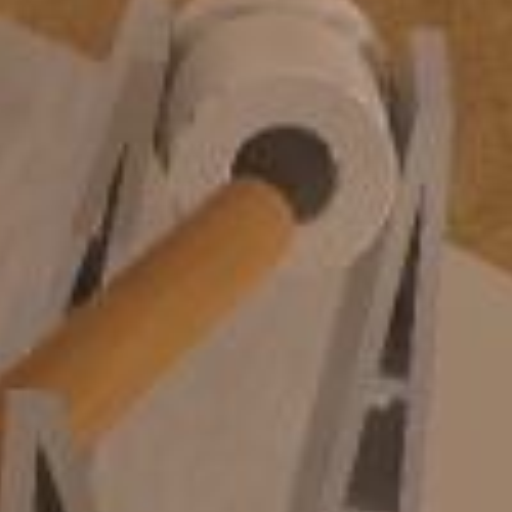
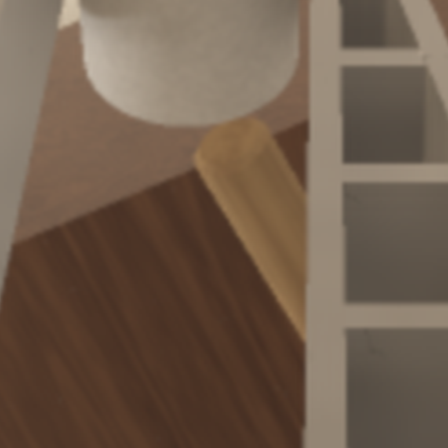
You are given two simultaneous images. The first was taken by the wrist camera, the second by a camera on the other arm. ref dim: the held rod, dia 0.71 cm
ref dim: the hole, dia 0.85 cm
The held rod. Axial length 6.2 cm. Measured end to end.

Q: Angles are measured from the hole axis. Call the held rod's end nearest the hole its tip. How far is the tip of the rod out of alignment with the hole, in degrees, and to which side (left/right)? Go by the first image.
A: 23 degrees, right
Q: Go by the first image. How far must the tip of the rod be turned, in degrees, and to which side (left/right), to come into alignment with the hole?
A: 23 degrees, left
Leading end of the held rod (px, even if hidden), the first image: (253, 219)
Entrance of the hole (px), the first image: (283, 177)
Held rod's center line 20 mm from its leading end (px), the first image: (152, 312)
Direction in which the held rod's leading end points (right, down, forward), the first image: [0.38, -0.34, 0.86]
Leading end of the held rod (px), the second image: (228, 141)
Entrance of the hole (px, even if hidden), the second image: (191, 55)
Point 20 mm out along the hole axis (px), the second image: (201, 215)
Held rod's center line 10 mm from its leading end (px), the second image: (274, 218)
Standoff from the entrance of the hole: 9.9 mm
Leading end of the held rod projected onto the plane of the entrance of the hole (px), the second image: (224, 58)
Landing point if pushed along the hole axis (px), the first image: (248, 175)
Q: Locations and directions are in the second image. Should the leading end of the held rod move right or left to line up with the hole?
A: Left
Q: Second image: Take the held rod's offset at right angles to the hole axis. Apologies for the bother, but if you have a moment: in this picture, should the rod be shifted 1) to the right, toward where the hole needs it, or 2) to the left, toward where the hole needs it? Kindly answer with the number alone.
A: 2
